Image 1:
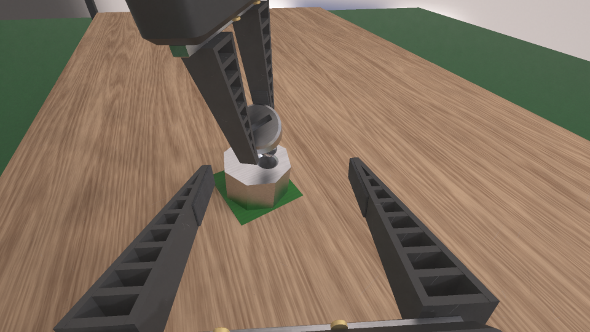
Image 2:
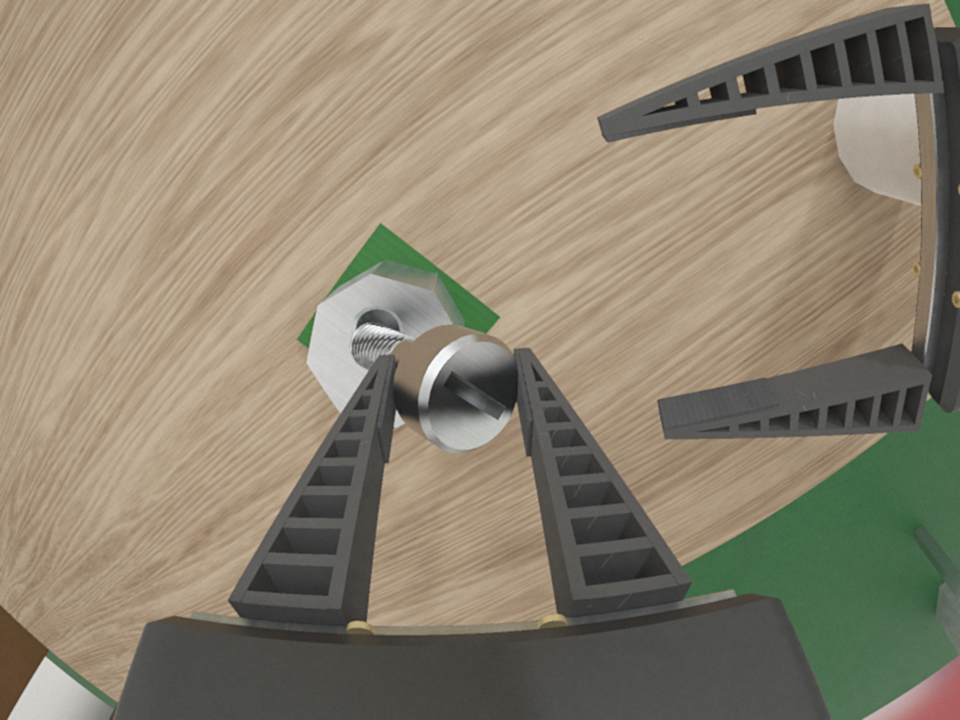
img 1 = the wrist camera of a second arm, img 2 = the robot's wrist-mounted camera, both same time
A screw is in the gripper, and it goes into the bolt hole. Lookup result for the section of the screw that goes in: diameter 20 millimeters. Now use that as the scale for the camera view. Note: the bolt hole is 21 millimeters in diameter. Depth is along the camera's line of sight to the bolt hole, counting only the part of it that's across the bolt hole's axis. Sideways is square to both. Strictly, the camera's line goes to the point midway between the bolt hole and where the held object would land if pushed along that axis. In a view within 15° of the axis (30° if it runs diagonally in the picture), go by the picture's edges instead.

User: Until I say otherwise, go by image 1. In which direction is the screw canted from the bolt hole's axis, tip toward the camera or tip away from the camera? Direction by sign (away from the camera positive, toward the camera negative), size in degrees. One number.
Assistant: 34

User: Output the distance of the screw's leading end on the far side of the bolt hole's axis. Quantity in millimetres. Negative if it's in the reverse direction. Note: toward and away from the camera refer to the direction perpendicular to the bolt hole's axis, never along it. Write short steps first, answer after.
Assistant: Image 1: tip at (268, 148), bolt hole at (267, 160)
Image 2: tip at (369, 344), bolt hole at (376, 332)
Let g be the gap along the axis, d the offset away from image 1's camera, and s the offset to the right in image 1
s ≈ 0.1 mm
In image 1 it looks 13.1 mm out along the axis: 0.7 g + 0.71 d = 13.1
In image 2 it looks -0.2 mm across the axis (right is positive): -0.66 d - 0.75 s = -0.2
Solving: g = 18.5 mm, d = 0.2 mm
Final answer: 0.2

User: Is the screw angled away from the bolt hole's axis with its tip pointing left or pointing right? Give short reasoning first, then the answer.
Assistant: Tip at (268, 148)
50 mm back along its center line: (261, 134)
If it were straight, that would be at (270, 108)
The difference has a component of 7.2 px left
At about 1.12 px/mm, that's 7.2 / 1.12 = 6.4 mm
Its back end leans asin(6.4 / 50) = 7° that way, so its tip points right
Final answer: Right
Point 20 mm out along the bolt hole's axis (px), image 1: (268, 147)
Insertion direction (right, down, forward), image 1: [-0.12, 0.69, 0.71]
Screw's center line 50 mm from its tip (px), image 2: (430, 375)
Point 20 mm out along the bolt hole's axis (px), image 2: (369, 345)
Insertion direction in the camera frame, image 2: [-0.04, -0.34, 0.94]
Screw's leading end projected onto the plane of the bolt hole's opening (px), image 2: (376, 332)
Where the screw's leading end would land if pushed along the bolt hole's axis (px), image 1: (267, 160)

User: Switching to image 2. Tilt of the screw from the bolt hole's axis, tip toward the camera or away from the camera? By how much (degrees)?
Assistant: Away, 22°

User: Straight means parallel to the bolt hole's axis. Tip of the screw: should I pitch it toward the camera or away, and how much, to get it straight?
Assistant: Toward, 22°
